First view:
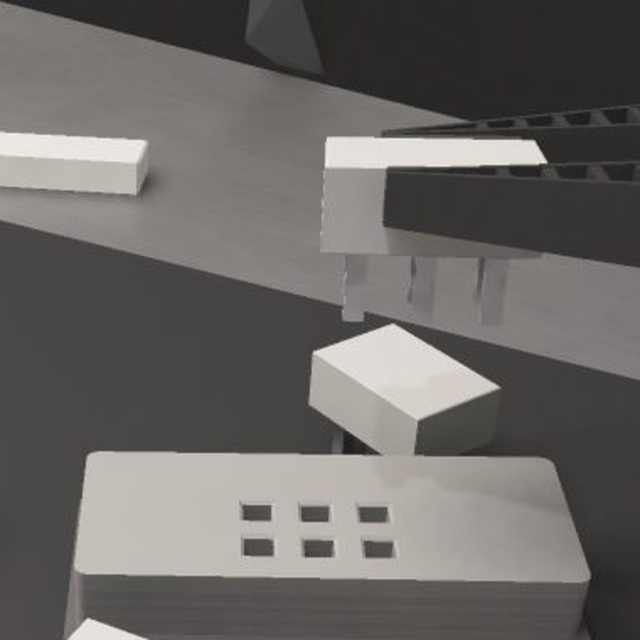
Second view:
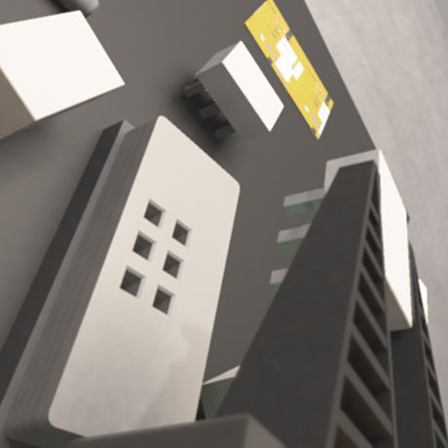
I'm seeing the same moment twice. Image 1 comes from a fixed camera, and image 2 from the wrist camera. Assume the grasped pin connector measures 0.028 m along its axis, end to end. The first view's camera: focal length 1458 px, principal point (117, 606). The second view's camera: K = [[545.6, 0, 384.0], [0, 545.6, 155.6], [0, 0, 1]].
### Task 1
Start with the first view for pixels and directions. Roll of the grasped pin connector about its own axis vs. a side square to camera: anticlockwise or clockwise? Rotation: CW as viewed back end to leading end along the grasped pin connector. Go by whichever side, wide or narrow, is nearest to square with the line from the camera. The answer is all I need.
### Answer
Anticlockwise

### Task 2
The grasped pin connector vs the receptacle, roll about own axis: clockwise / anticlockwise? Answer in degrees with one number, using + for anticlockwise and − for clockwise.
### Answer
-5

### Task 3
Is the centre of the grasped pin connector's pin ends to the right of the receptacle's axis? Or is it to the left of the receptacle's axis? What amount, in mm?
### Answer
14.7 mm right

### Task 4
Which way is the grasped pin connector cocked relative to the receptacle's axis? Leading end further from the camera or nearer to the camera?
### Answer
Nearer

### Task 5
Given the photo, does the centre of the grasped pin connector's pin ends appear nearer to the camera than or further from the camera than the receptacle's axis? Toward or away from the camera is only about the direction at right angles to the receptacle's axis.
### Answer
Further

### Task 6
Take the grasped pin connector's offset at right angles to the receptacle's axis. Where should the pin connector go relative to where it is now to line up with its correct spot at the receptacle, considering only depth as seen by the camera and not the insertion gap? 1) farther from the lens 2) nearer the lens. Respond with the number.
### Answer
2
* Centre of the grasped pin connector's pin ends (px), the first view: (419, 310)
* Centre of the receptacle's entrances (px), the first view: (317, 528)
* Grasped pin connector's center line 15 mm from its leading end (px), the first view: (426, 227)
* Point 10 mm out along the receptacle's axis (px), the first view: (321, 487)
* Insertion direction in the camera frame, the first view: [0.01, 0.78, 0.63]
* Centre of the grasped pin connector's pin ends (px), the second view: (290, 255)
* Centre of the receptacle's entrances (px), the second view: (159, 256)
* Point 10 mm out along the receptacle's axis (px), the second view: (184, 246)
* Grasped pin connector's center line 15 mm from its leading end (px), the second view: (345, 244)
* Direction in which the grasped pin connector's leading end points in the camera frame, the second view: [-0.96, 0.22, 0.19]
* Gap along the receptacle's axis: 48.4 mm
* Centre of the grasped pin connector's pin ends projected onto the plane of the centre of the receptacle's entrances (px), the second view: (148, 302)
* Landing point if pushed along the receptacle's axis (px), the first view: (391, 526)

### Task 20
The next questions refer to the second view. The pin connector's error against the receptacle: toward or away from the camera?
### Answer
Toward
